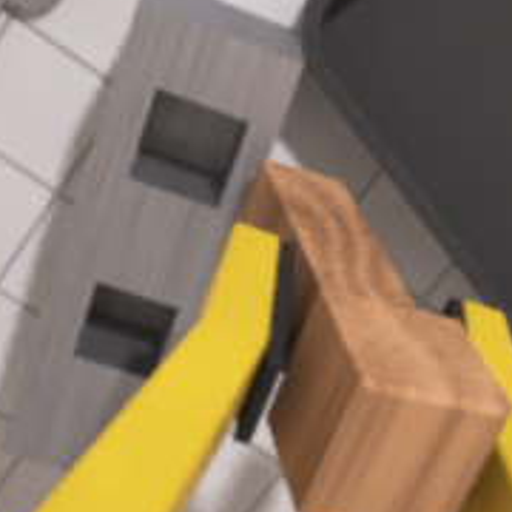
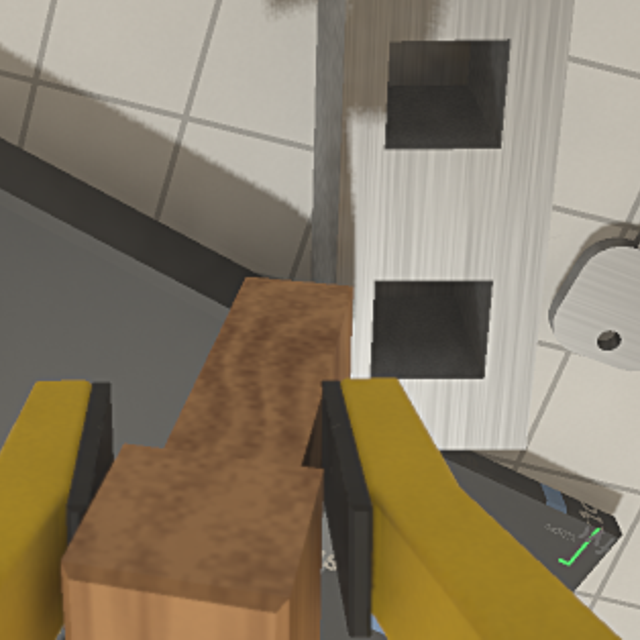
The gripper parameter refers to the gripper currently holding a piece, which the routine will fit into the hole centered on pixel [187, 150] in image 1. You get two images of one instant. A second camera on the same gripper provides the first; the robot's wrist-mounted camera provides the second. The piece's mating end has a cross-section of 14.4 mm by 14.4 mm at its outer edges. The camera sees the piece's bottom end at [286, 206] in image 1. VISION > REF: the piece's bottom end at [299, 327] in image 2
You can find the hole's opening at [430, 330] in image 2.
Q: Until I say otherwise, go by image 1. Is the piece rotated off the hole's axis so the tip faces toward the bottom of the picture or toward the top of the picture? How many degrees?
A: up, 9°
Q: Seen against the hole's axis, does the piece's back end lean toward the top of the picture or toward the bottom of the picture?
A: down
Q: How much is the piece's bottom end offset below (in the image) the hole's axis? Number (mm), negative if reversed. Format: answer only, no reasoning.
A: 9
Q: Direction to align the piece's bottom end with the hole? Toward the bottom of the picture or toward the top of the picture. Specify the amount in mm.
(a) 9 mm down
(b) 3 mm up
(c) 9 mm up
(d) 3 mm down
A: c
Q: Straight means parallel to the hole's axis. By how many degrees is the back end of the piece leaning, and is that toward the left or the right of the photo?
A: 10°, toward the right.
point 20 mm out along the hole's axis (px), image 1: [179, 182]
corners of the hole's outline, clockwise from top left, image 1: [156, 87], [249, 122], [217, 209], [126, 177]
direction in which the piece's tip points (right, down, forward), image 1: [-0.26, -0.53, 0.81]
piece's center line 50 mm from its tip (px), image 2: [221, 544]
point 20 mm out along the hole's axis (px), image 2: [456, 416]
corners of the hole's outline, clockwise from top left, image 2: [374, 280], [493, 279], [484, 378], [369, 378]
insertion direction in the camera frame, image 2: [0.06, -0.41, 0.91]
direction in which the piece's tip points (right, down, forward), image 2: [0.29, -0.32, 0.90]
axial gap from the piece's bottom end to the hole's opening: 3 mm
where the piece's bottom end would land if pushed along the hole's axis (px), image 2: [297, 315]
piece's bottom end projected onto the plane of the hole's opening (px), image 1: [285, 200]
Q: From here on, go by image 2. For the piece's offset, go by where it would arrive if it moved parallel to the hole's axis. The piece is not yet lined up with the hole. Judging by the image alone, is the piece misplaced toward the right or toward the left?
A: Toward the left
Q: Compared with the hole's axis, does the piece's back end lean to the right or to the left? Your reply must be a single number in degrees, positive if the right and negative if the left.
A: -12
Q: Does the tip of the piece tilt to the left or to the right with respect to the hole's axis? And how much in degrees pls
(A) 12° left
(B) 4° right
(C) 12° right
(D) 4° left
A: C
